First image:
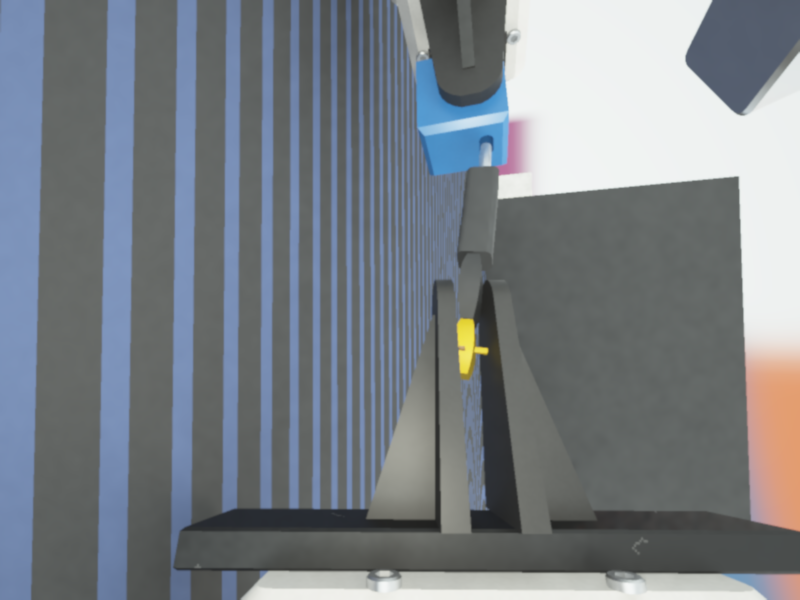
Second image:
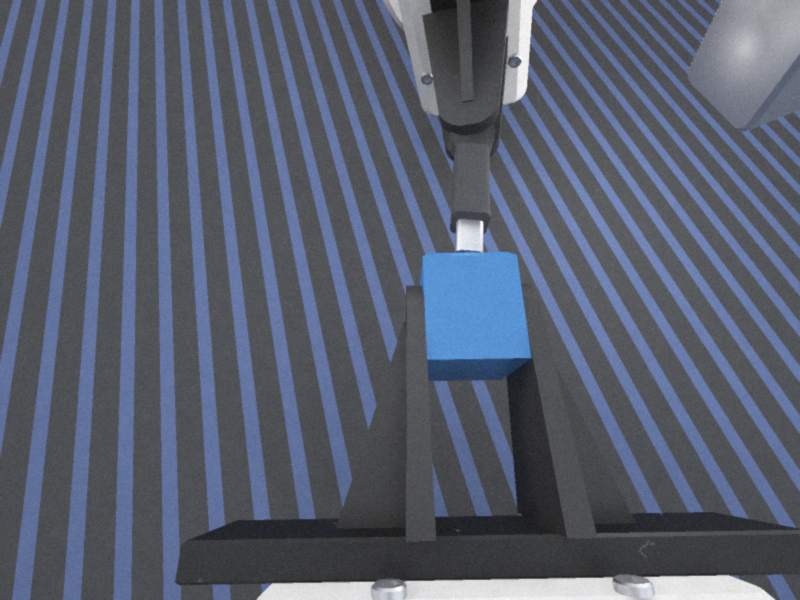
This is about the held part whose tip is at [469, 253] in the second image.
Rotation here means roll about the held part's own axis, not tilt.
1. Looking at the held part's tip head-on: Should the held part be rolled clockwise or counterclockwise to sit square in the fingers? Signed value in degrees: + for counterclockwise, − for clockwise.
13
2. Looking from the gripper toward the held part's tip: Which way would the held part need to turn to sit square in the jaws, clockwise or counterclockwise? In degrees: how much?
Clockwise, 13°
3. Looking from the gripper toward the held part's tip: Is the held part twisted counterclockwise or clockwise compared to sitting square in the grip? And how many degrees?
Counterclockwise, 13°
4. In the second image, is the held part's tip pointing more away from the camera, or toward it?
Toward
